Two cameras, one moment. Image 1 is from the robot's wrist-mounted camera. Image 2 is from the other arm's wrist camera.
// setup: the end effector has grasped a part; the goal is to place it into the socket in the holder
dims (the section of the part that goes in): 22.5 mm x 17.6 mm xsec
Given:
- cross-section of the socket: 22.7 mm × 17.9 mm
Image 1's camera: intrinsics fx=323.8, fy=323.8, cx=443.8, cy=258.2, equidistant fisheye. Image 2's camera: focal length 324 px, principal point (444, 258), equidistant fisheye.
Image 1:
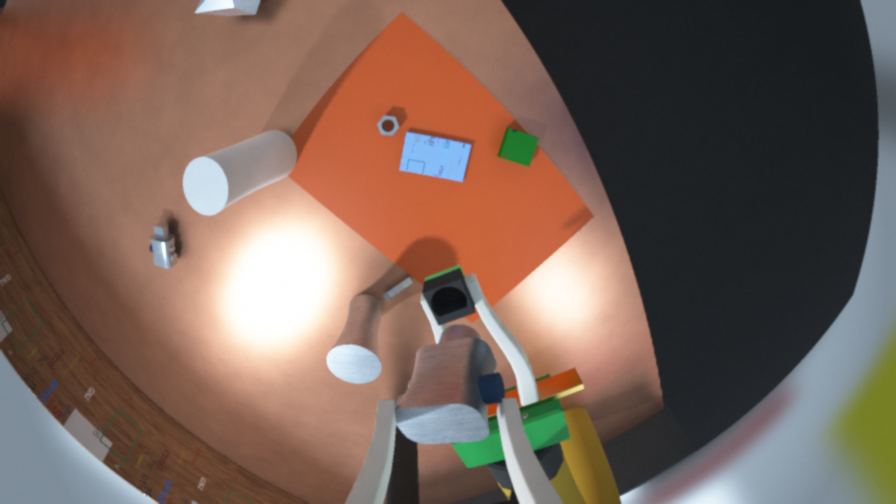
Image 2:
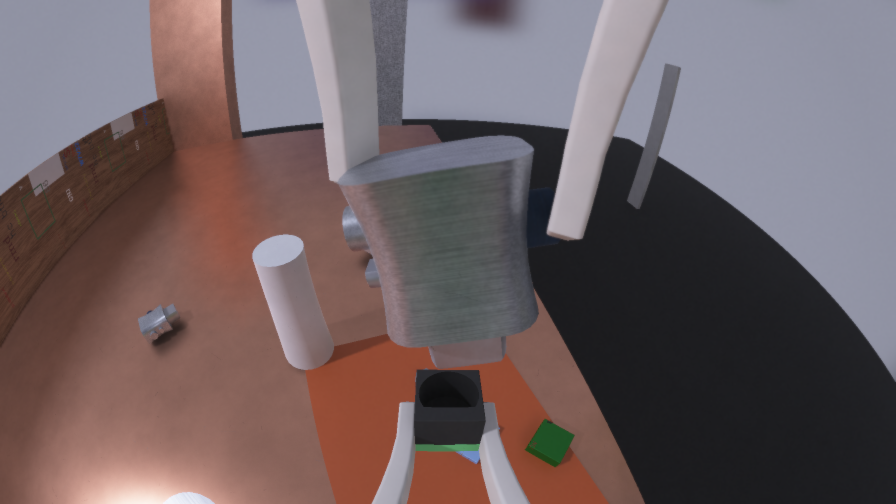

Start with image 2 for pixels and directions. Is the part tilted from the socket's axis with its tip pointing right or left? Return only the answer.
Right
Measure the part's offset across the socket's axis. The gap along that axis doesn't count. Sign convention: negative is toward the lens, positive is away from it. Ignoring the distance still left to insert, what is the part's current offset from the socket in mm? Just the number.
-7.5
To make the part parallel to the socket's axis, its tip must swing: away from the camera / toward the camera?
Toward
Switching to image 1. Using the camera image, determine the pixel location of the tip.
(461, 340)
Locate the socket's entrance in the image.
(449, 303)
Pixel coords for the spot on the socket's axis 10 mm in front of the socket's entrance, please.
(449, 311)
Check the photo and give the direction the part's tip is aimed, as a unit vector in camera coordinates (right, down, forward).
[0.20, -0.43, 0.88]
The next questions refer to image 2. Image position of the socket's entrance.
(449, 393)
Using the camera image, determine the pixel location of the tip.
(468, 350)
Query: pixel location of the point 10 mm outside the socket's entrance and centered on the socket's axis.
(450, 376)
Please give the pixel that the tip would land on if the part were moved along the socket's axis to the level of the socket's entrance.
(461, 410)
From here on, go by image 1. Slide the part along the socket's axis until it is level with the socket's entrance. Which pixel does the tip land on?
(460, 311)
